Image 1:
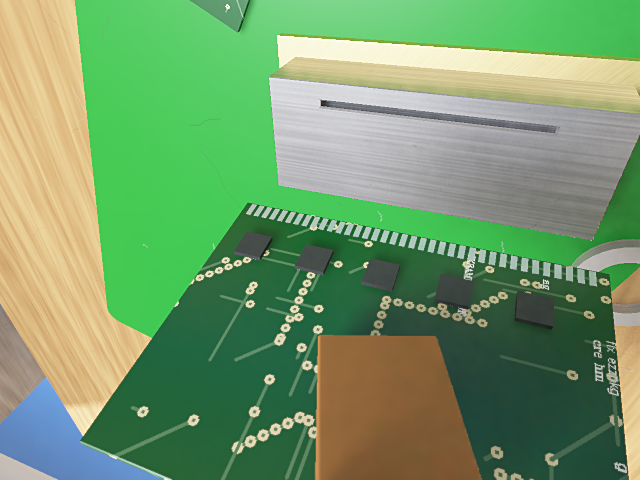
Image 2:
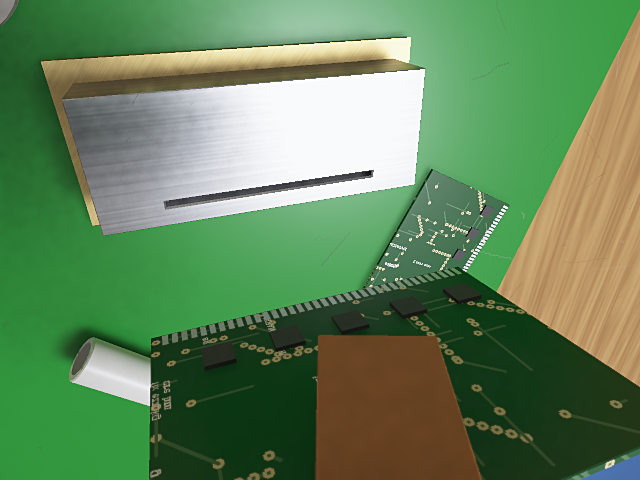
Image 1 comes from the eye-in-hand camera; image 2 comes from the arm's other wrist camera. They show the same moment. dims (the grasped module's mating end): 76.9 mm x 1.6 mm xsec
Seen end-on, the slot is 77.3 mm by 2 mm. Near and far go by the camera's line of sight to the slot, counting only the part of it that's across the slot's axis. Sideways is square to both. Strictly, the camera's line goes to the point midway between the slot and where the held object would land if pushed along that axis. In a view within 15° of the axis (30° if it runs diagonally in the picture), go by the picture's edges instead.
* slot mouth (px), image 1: (429, 116)
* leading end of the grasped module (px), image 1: (407, 236)
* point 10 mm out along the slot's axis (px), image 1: (424, 128)
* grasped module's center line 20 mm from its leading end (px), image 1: (384, 309)
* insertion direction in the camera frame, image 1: [0.34, -0.58, 0.74]
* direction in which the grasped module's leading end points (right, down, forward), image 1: [0.34, -0.69, 0.64]
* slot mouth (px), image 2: (275, 188)
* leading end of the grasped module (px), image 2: (319, 301)
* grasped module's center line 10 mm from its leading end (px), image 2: (334, 322)
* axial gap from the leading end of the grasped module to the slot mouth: 68 mm
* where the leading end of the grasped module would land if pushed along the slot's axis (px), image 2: (259, 192)
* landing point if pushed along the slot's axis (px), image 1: (448, 116)

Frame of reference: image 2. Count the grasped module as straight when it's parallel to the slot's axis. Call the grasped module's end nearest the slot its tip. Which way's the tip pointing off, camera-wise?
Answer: Away from the camera.

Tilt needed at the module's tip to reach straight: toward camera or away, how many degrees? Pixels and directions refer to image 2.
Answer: Toward, 7°

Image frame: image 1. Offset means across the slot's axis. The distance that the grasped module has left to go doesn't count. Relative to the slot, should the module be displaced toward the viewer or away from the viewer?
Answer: Away from the viewer

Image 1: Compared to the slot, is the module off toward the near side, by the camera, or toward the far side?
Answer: Toward the near side, 2 mm.
